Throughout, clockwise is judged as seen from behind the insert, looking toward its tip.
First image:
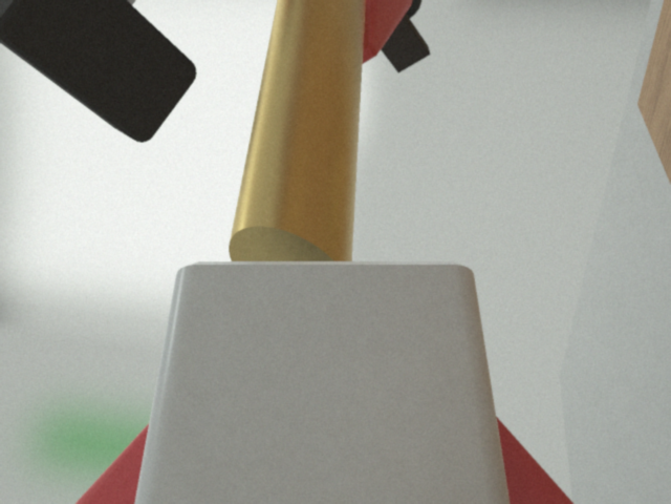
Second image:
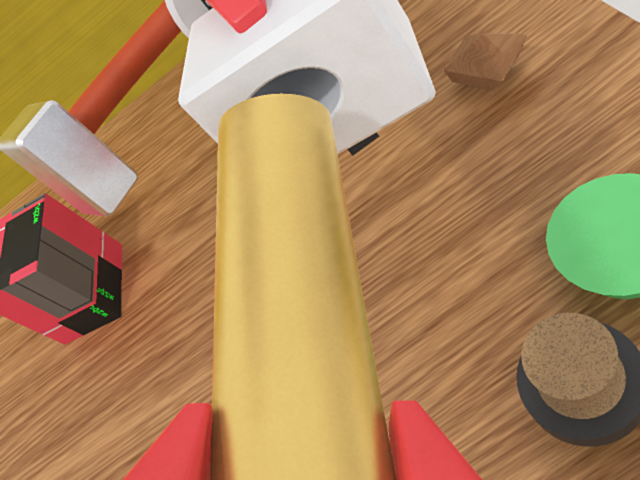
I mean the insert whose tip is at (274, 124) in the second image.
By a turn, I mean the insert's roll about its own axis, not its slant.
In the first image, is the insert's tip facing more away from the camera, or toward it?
Toward

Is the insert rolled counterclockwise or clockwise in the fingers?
Counterclockwise
